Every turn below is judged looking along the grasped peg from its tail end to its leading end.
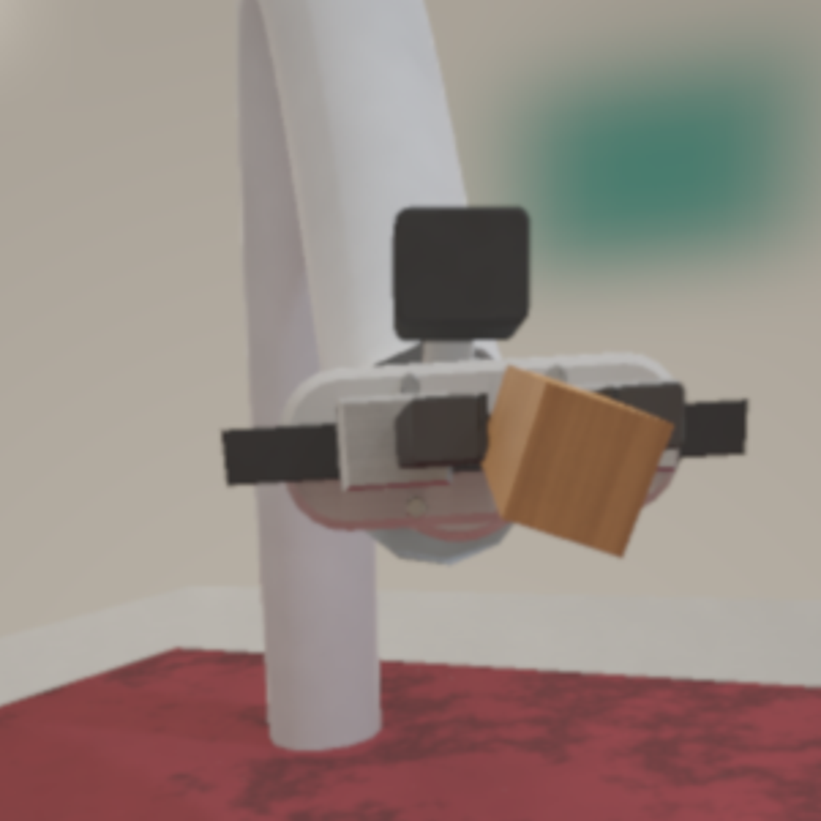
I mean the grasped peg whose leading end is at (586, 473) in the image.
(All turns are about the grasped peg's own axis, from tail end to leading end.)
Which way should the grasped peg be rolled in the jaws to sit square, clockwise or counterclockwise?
Clockwise
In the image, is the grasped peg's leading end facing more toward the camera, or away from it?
Toward
